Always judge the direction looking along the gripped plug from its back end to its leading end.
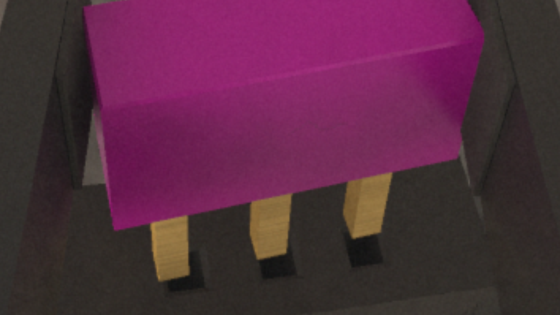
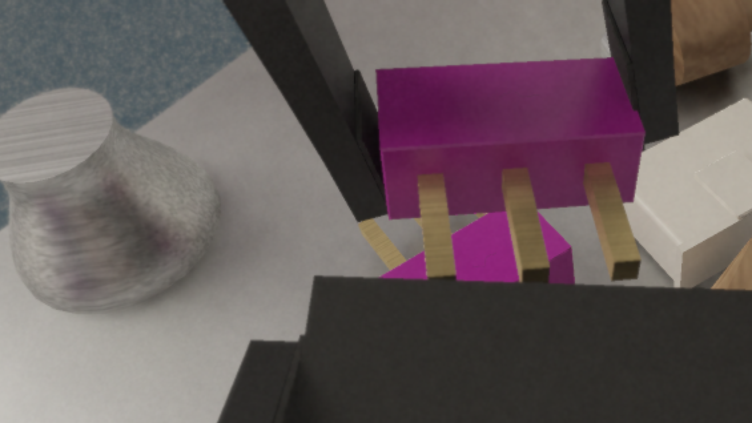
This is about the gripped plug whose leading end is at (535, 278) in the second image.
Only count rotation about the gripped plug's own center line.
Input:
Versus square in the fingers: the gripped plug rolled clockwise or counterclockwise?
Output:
Counterclockwise
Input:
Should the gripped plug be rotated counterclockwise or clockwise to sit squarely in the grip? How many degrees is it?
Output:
Clockwise, 15 degrees
